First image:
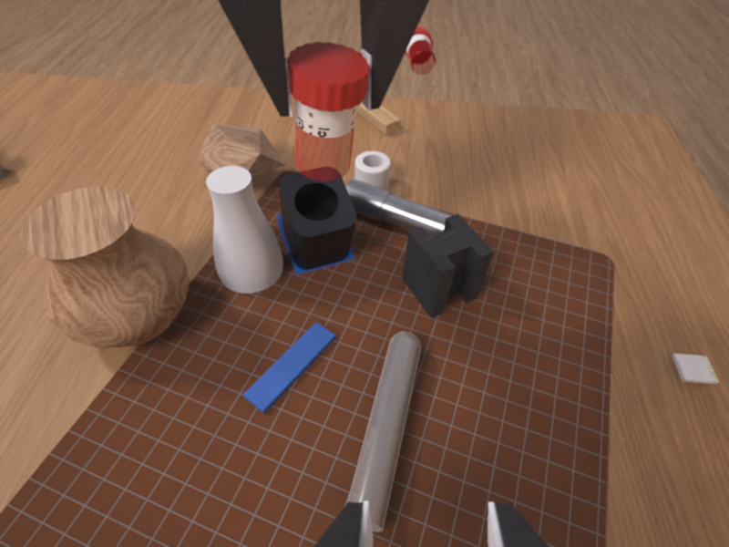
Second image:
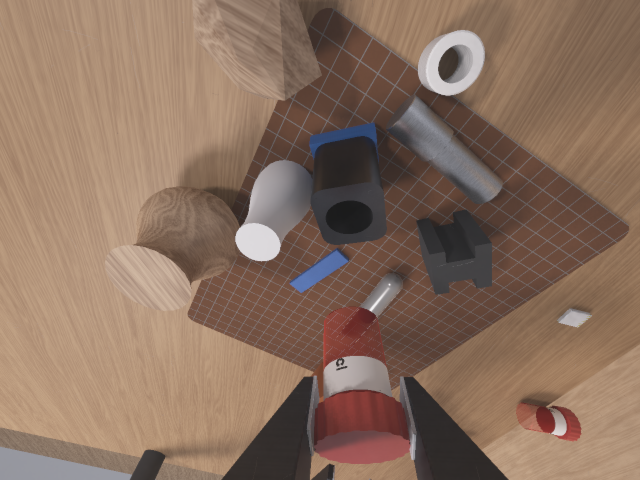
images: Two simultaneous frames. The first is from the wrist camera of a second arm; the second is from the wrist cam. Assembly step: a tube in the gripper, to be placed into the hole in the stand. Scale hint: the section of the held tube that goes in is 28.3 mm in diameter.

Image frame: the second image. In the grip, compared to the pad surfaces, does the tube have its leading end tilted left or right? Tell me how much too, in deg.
3° left
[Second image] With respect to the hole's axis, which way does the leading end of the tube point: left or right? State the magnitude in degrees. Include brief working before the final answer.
Leading end at (350, 322)
50 mm back along its center line: (360, 433)
If it were straight, that would be at (355, 440)
The difference has a component of 5.9 px right
At about 2.57 px/mm, that's 5.9 / 2.57 = 2.3 mm
Its tail end leans asin(2.3 / 50) = 3° that way, so its leading end points left
Answer: 3° left
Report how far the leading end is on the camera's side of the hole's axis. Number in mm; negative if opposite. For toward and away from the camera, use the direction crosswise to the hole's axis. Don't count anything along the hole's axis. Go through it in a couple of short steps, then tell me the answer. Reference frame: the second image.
The second image: leading end at (350, 322), hole at (349, 218)
The first image: leading end at (322, 164), hole at (316, 201)
Let g be the gap along the axis, d the offset away from the second image's camera, and s the offset to the right in the second image
s ≈ -1.6 mm
In the second image it looks 54.6 mm out along the axis: 0.71 g + 0.71 d = 54.6
In the first image it looks 19.1 mm out along the axis: 0.55 g - 0.81 d + 0.18 s = 19.1
Solving: g = 60.1 mm, d = 16.8 mm
Answer: -16.8
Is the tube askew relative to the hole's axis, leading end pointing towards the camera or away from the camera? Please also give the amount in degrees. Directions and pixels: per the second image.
13° away
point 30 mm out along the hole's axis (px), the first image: (318, 173)
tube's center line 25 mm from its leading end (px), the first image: (325, 122)
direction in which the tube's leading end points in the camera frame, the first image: [-0.12, 0.61, 0.78]
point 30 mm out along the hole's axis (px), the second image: (350, 257)
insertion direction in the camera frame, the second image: [0.04, -0.76, 0.65]
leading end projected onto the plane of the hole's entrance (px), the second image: (347, 236)
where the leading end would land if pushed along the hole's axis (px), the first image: (318, 223)
